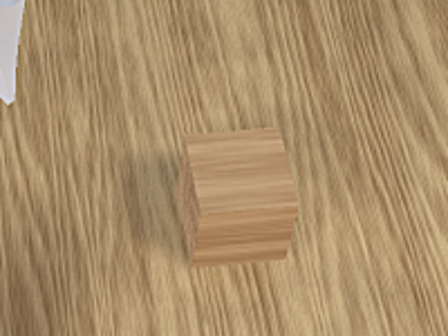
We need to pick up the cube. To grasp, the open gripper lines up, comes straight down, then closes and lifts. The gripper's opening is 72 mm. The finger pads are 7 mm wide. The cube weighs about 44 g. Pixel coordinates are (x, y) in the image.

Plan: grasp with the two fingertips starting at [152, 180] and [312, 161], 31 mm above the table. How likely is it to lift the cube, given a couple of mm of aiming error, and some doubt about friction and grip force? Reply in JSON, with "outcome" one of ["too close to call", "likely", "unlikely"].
{"outcome": "likely"}
